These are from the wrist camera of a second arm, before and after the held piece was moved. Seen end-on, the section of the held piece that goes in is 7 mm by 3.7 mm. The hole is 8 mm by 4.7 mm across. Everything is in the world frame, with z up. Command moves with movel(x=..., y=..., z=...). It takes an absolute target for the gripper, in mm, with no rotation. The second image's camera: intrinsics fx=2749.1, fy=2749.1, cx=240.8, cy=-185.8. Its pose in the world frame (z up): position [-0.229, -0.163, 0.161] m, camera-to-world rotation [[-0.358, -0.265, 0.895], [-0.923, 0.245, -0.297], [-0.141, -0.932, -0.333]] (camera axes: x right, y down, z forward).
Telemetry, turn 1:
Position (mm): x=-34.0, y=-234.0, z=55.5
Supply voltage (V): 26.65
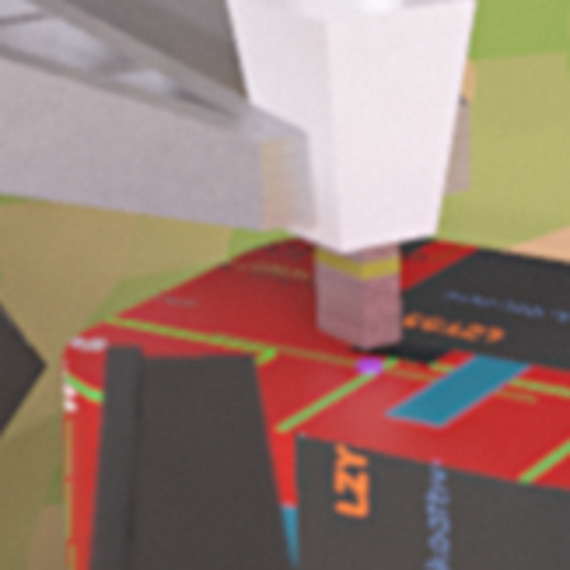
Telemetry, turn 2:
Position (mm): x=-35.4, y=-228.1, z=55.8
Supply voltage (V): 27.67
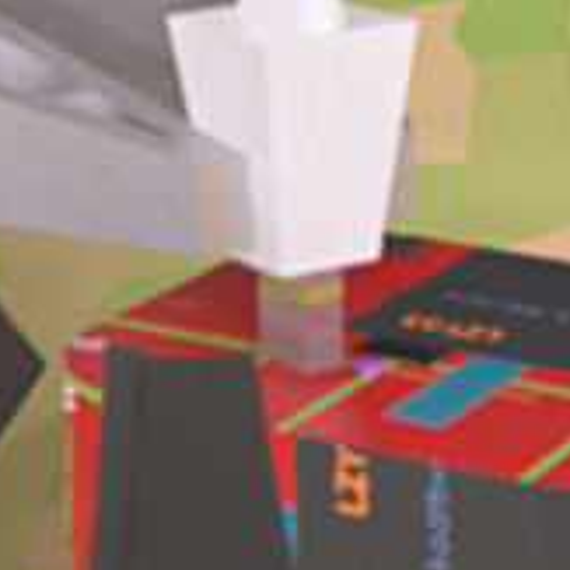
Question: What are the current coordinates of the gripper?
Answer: x=-35.4, y=-228.1, z=55.8
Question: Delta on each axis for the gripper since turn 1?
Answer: x=-1.4, y=5.9, z=0.3
